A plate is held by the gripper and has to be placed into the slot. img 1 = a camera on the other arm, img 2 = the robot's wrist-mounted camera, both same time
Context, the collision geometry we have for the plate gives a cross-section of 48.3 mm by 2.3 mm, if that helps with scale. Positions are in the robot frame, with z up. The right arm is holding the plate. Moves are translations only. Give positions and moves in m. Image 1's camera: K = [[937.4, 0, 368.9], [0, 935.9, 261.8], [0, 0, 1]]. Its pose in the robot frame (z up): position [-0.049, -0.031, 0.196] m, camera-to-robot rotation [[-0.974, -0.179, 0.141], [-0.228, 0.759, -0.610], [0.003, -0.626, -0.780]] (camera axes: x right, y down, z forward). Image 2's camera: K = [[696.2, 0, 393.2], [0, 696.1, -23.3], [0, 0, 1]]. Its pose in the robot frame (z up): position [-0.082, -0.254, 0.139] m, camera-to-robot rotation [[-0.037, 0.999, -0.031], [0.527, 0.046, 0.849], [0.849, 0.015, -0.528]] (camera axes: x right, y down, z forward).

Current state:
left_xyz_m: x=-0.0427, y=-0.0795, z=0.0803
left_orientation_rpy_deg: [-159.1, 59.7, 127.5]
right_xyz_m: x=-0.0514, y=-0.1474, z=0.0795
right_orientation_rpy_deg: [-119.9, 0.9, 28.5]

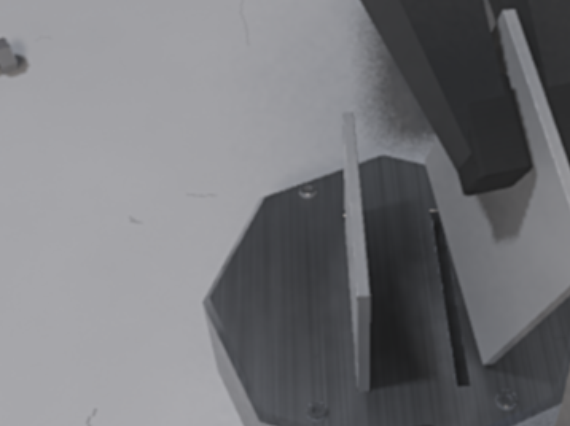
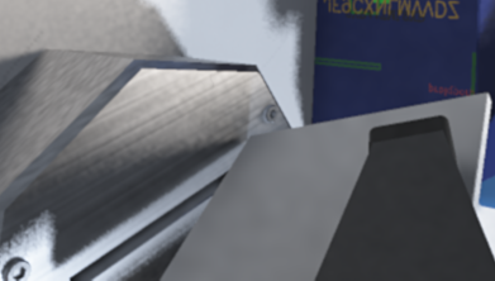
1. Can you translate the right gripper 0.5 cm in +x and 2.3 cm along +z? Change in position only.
x=0.0050, y=0.0000, z=0.0230
